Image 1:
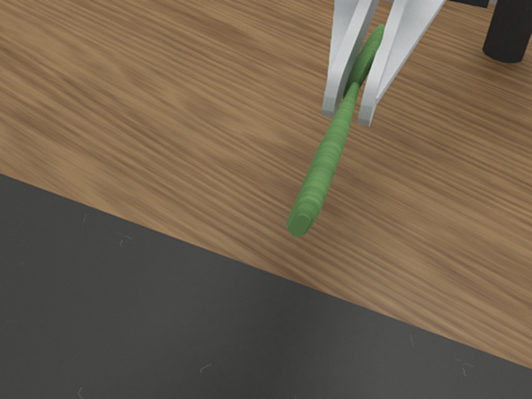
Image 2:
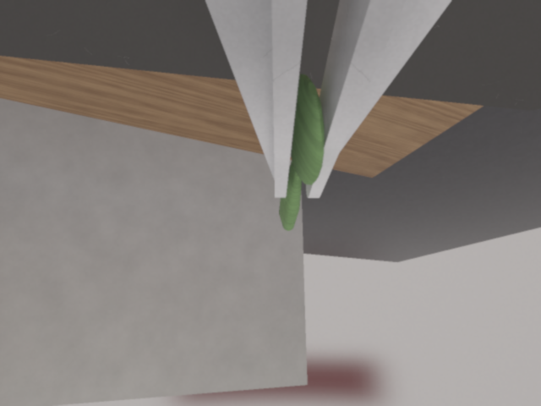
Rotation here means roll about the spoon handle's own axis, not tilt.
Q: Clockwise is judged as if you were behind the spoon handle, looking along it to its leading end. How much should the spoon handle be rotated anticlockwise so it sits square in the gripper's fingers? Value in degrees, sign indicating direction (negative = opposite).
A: -16
